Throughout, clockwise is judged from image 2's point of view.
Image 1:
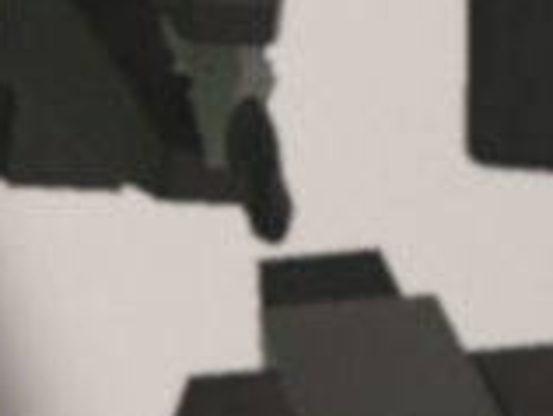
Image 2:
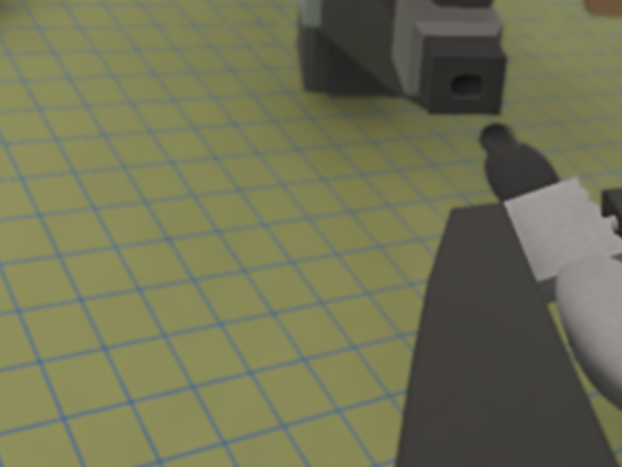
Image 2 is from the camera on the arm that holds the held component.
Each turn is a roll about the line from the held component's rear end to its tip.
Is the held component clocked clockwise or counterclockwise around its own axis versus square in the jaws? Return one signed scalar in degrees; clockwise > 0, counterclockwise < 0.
-11

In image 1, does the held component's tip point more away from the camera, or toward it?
toward
